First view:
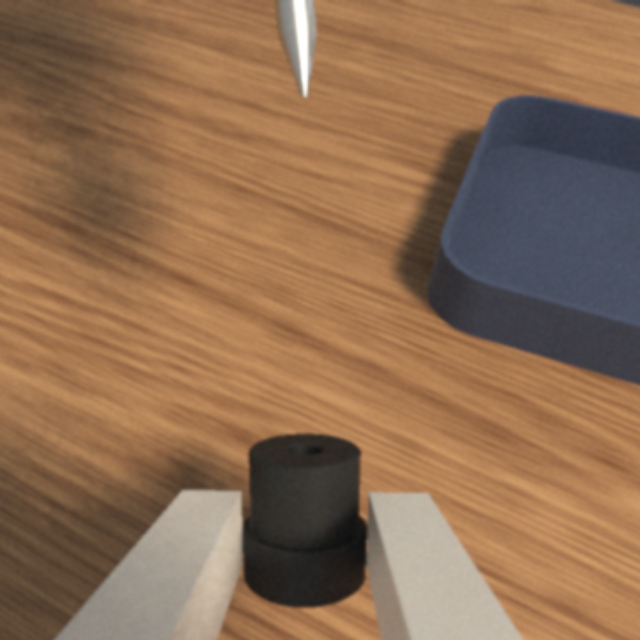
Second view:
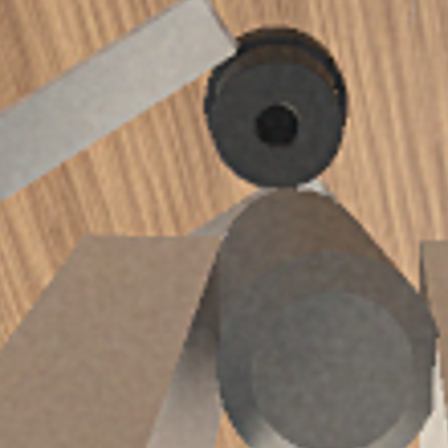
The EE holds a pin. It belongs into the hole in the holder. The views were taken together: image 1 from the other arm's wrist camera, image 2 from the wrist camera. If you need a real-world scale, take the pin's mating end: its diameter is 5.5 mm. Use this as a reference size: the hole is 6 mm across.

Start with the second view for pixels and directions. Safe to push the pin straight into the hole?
Not yet. Tilt the pin's back end 10 degrees down in the image, pivoting on its tip. Then slide it straight in.
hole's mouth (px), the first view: [304, 448]
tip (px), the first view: [304, 98]
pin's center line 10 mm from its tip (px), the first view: [296, 21]
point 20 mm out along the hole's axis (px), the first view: [304, 329]
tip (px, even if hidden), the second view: [284, 234]
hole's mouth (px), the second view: [277, 125]
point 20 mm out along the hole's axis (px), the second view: [280, 158]
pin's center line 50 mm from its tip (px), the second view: [318, 332]
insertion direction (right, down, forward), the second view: [-0.05, -0.17, 0.98]
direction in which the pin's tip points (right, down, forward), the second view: [-0.08, -0.01, 1.00]
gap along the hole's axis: 53 mm
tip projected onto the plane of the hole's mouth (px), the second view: [277, 125]
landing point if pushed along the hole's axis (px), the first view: [304, 448]
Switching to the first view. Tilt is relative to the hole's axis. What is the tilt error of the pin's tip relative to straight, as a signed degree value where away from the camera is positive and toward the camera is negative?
-6°
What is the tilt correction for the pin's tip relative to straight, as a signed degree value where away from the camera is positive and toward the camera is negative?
+6°
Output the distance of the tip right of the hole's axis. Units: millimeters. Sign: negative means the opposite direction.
0
